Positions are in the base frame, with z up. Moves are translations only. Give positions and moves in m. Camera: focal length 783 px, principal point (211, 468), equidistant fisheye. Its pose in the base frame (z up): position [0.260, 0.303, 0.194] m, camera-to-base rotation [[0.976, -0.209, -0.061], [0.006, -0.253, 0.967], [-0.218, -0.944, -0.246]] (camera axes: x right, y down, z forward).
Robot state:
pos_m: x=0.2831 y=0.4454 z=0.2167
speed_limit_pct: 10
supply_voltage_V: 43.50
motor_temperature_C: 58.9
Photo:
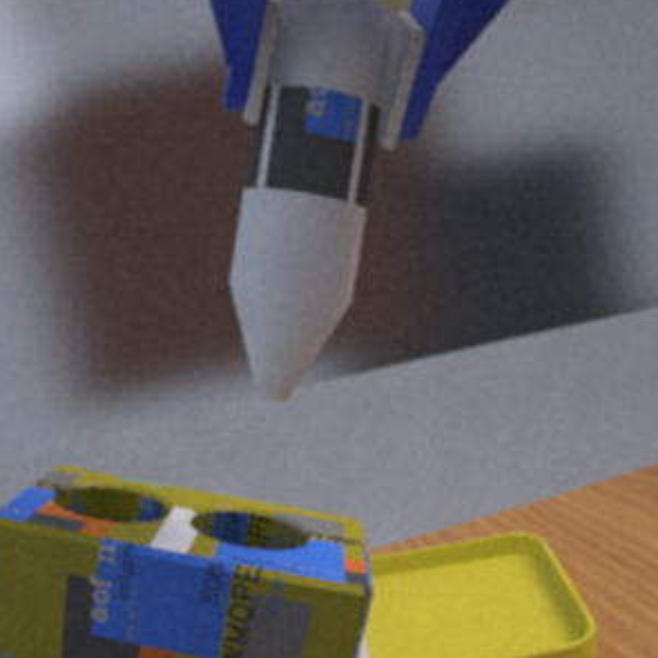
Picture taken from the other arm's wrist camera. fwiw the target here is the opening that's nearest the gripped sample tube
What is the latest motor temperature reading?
58.9 C
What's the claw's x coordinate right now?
0.2831
